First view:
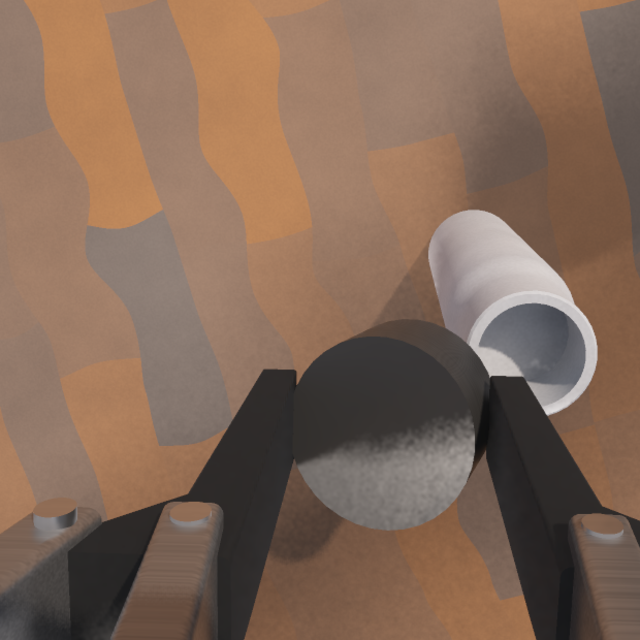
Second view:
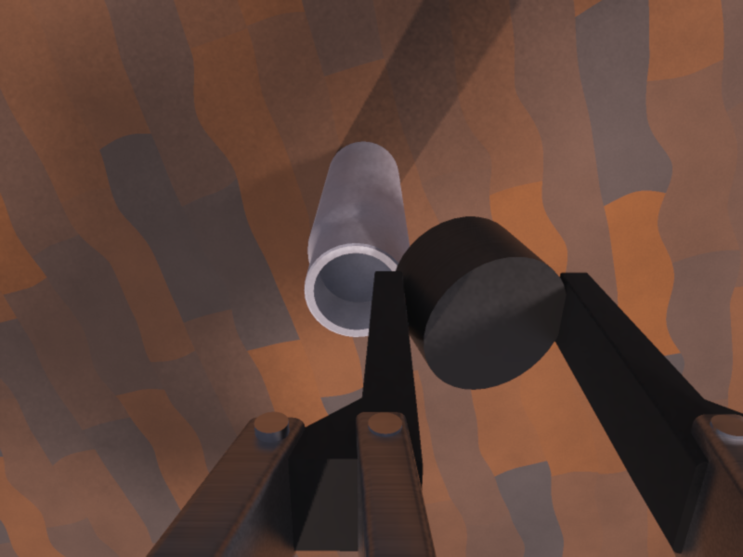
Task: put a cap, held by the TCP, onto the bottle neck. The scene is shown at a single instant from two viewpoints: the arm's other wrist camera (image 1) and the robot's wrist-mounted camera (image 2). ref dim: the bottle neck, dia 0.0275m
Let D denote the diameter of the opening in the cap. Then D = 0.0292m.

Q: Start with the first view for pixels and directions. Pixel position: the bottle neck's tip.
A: (531, 356)

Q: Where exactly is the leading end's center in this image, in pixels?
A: (411, 403)

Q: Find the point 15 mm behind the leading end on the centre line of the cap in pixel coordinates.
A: (389, 424)

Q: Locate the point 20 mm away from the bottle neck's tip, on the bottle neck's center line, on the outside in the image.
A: (550, 388)

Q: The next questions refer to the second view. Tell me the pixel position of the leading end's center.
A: (456, 279)

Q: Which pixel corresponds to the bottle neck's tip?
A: (356, 292)

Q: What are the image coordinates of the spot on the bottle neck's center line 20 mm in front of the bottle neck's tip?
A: (353, 329)

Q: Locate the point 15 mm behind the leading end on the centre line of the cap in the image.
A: (483, 311)

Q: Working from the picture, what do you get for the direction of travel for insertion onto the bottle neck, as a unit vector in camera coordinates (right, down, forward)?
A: [0.00, -0.41, 0.91]

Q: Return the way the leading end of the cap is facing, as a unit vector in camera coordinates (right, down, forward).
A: [-0.29, -0.48, 0.83]

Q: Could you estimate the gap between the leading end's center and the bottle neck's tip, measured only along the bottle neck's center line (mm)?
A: 9

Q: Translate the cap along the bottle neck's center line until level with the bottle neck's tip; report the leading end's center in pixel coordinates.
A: (452, 265)

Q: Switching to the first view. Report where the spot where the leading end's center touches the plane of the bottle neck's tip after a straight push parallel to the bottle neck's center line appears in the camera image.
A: (410, 388)

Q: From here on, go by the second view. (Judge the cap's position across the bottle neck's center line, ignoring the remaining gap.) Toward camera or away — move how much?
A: 5 mm away from the camera.

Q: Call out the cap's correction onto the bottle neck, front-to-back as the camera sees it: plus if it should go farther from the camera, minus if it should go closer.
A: +5 mm

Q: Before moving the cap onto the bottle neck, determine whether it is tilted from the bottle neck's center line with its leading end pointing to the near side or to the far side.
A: Near side

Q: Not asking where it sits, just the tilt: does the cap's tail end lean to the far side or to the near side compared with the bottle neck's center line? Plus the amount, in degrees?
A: 8 deg to the far side
